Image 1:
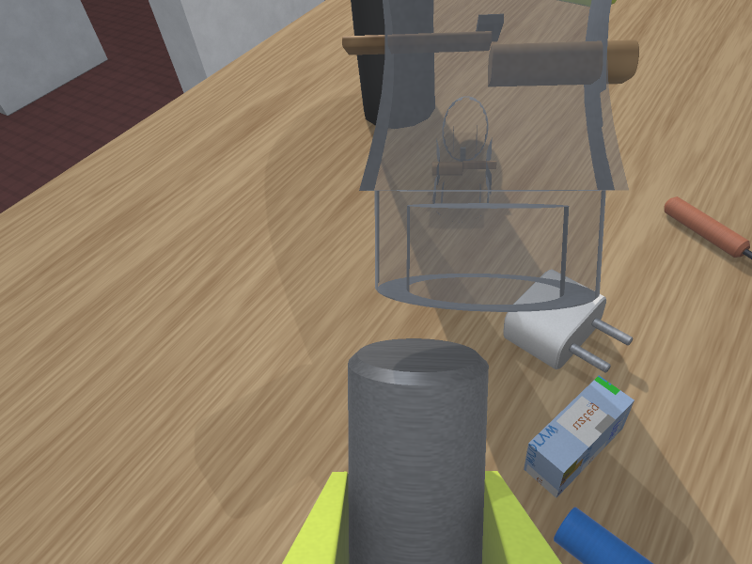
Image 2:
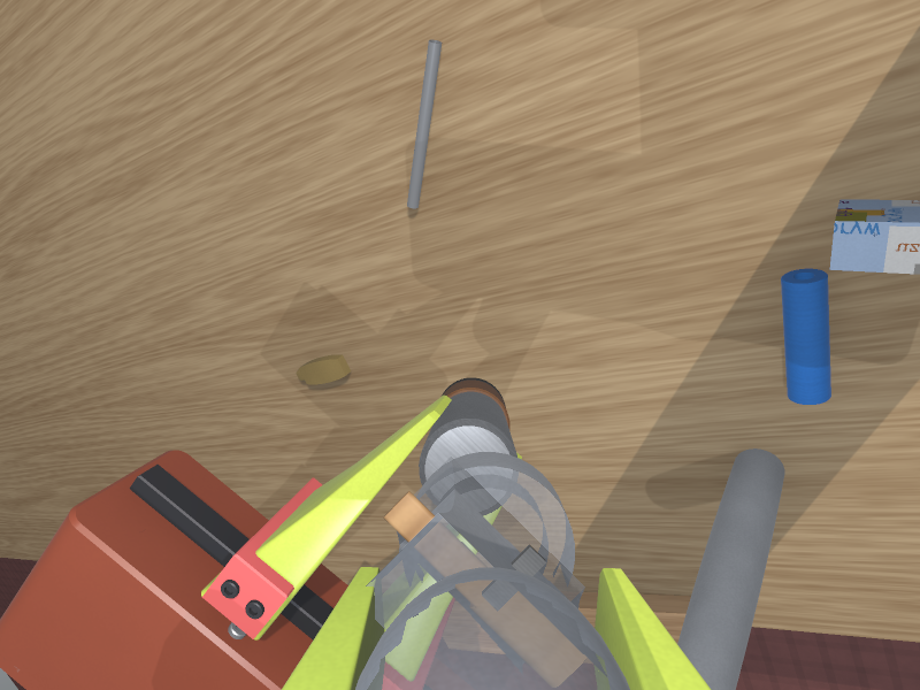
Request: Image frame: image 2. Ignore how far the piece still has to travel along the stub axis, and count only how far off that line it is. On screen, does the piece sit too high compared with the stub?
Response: No

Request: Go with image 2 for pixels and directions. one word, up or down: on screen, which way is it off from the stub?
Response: down

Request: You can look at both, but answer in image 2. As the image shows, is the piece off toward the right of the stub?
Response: Yes

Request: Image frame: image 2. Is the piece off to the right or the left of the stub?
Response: It's off to the right.

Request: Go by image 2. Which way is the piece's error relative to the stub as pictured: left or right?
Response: Right
